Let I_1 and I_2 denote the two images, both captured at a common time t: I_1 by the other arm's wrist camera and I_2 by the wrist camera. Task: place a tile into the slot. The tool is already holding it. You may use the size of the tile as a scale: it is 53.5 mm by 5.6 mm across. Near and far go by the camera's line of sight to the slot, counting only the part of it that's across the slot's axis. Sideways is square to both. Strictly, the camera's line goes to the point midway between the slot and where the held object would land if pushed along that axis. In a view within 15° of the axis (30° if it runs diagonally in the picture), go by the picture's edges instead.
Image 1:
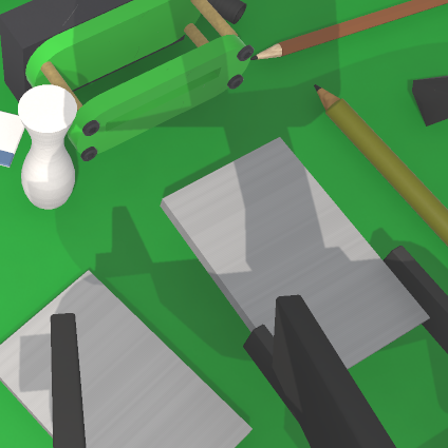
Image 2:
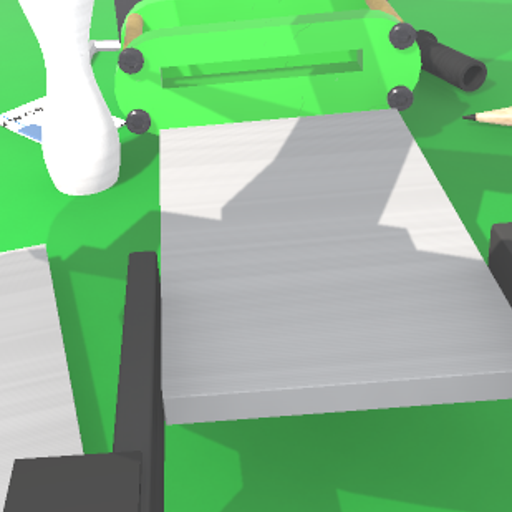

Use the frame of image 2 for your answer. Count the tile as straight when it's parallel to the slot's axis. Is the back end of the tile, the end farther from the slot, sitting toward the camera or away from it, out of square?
Away from it
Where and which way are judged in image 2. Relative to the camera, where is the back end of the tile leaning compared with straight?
Away from the camera
